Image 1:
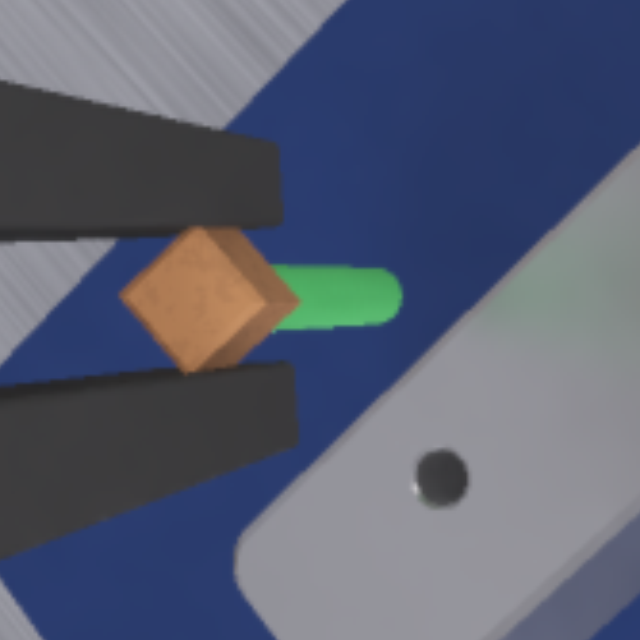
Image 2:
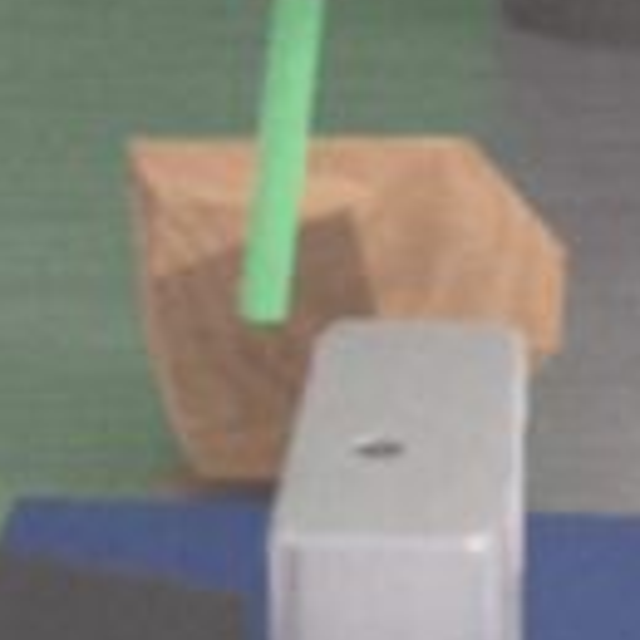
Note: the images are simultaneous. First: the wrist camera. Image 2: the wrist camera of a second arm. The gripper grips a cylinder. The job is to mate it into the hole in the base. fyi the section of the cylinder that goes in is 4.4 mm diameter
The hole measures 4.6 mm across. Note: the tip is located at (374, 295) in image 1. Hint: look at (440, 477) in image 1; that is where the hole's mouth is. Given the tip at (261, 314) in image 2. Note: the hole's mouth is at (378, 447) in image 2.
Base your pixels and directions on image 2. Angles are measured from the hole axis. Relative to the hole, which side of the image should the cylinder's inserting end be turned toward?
Right

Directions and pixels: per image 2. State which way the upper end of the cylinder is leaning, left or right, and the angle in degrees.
Right, 8 degrees

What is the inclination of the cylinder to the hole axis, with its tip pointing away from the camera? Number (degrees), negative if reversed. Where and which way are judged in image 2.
-9

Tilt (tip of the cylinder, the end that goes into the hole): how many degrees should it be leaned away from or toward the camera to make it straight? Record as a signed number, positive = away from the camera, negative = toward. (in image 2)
9°

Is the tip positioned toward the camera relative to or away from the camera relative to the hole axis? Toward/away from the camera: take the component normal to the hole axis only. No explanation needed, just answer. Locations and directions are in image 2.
away
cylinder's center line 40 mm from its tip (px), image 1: (223, 298)
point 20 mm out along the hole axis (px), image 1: (333, 501)
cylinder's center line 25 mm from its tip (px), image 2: (291, 59)
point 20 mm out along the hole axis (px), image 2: (377, 249)
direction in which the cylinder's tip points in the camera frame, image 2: [-0.12, 0.96, 0.27]
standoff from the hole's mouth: 10 mm
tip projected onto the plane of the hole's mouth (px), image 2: (263, 407)
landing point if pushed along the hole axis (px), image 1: (424, 293)
